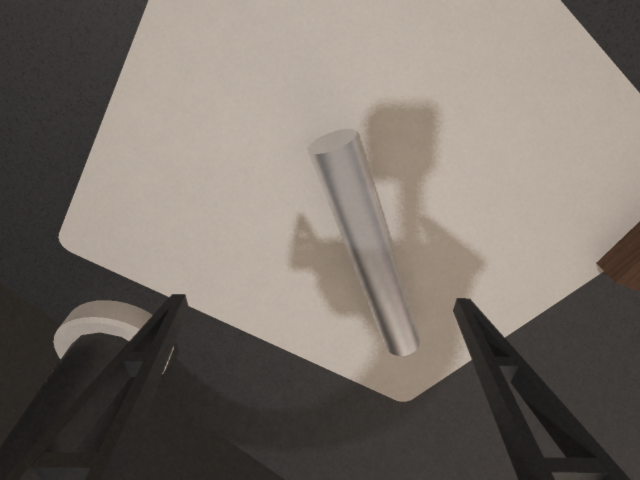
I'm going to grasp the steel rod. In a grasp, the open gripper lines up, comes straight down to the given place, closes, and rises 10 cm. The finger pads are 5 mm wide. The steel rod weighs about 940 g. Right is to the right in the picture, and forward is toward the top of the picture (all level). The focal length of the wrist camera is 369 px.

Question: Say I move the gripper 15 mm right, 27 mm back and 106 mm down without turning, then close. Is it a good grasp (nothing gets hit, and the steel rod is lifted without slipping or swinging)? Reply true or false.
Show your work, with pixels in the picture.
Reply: Open fingertips: (280, 203) and (414, 205)
Their height above the table: 34 mm
Way in: clear.
Between the pads: nothing. They close 5 mm short of it.
Answer: false

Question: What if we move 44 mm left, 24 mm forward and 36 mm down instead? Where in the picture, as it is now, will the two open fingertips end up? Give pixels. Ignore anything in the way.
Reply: (69, 171) and (302, 175)

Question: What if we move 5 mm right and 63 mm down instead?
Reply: (243, 195) and (422, 199)

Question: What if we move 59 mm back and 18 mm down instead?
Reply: (229, 374) and (412, 377)

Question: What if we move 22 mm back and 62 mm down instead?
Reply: (237, 239) and (404, 242)
